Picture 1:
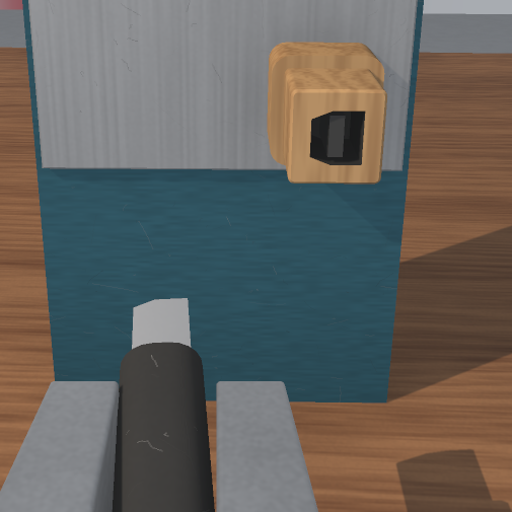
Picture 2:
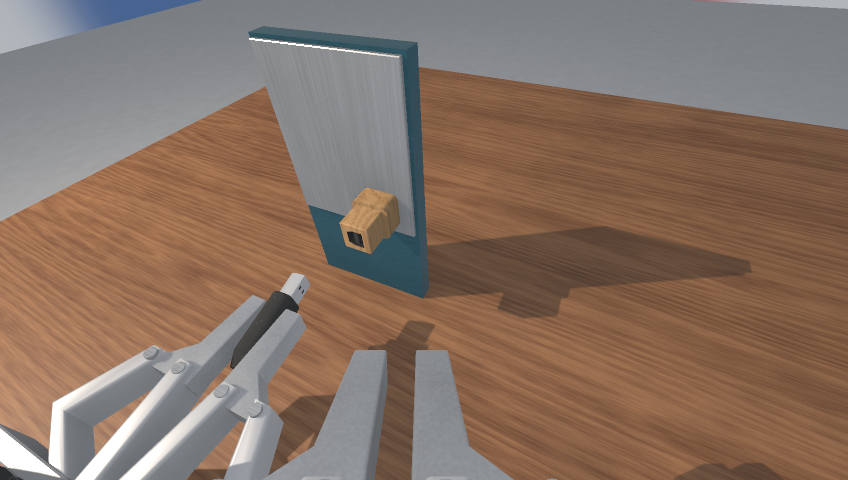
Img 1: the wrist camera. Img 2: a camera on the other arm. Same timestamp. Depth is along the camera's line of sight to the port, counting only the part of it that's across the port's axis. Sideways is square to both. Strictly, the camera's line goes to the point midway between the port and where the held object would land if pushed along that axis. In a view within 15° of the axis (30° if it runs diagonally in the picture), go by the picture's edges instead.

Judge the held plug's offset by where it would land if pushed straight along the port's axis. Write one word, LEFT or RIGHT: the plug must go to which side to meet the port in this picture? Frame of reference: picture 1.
RIGHT

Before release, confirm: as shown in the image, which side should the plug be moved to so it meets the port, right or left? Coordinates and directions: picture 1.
Right

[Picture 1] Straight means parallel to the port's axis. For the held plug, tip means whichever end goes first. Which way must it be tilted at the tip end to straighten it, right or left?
right

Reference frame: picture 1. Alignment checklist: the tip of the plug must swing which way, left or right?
right

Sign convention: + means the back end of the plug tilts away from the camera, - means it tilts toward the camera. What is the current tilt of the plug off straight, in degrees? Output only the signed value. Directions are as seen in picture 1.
+7

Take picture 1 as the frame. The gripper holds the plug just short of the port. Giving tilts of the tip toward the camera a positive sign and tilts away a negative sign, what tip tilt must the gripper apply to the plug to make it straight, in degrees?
-7°

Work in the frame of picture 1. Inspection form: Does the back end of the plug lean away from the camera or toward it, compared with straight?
The back end leans 7° away from the camera.

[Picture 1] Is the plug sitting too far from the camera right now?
Yes

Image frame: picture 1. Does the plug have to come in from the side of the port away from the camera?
Yes

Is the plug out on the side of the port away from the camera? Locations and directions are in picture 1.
Yes
